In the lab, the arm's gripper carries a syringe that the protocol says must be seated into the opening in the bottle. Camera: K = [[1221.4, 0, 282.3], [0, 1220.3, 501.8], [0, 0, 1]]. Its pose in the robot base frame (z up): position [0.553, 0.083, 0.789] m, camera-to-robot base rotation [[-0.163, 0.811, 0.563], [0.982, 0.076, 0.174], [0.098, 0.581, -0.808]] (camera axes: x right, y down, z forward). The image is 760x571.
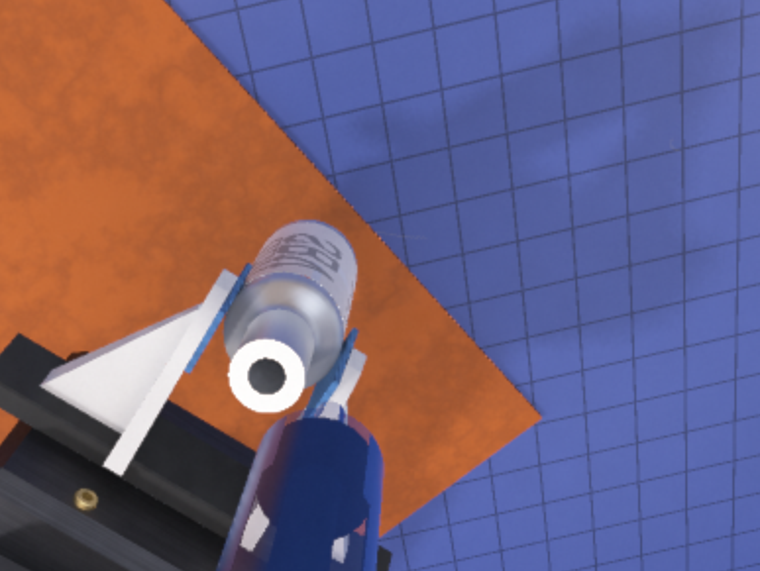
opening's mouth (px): (266, 376)
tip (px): (330, 415)
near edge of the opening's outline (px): (271, 358)
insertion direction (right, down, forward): [0.11, -0.40, 0.91]
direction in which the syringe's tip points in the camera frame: [0.11, -0.40, 0.91]
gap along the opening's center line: 23 mm
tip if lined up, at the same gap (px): (250, 420)
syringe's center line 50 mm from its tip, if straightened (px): (301, 552)
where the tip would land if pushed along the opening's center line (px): (339, 371)
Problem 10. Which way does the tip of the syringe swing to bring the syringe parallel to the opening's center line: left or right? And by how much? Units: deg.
0°
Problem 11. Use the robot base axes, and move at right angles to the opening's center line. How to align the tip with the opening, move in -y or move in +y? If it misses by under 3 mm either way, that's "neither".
-y
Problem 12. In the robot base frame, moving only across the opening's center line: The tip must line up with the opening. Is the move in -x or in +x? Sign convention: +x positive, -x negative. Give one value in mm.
4
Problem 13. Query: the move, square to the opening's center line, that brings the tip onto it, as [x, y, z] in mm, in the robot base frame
[3.7, -12.3, -2.3]
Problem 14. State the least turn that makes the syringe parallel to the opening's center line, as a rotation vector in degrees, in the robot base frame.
[0, 0, 0]
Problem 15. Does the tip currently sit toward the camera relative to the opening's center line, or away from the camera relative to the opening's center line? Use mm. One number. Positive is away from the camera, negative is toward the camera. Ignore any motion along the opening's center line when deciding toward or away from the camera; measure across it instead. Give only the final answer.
-5
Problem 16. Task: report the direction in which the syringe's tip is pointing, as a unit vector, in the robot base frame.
[0.17, 0.23, -0.96]
